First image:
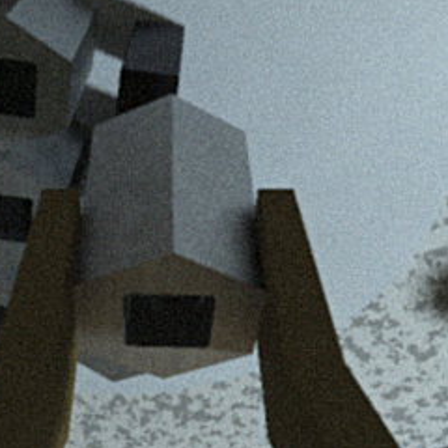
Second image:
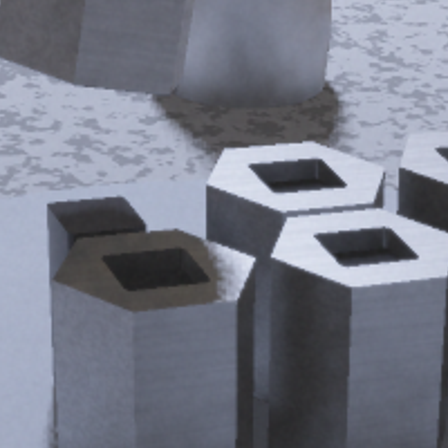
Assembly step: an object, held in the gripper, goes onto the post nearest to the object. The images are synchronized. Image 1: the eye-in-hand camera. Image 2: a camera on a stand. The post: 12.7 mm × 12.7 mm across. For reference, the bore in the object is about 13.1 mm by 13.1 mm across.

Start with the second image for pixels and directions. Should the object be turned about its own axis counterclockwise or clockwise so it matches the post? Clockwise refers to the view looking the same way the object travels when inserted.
Clockwise
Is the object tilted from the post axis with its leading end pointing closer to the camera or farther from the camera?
Closer
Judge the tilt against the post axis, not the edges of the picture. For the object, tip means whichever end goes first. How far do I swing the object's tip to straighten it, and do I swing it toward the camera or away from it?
8°, away from the camera
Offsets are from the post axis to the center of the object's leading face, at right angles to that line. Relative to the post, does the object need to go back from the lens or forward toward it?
Forward toward the lens, 6.1 mm.
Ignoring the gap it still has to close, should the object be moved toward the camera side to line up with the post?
Yes
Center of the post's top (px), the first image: (146, 99)
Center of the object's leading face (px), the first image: (167, 160)
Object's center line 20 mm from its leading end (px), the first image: (167, 242)
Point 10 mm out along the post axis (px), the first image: (142, 120)
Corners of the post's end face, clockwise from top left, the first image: (119, 67), (180, 75), (172, 129), (114, 121)
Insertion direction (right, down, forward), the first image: [0.06, -0.47, 0.88]
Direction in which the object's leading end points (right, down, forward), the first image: [0.00, -0.64, 0.77]
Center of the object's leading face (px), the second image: (89, 67)
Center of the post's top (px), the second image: (96, 214)
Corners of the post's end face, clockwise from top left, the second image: (45, 203), (123, 195), (148, 226), (68, 234)
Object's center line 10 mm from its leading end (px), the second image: (98, 3)
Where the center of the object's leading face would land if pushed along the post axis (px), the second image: (93, 199)
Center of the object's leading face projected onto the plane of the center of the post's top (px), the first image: (173, 108)
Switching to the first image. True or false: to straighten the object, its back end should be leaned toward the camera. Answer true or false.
true
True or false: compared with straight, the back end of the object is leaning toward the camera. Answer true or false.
false
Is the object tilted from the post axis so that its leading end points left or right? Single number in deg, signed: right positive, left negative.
-5
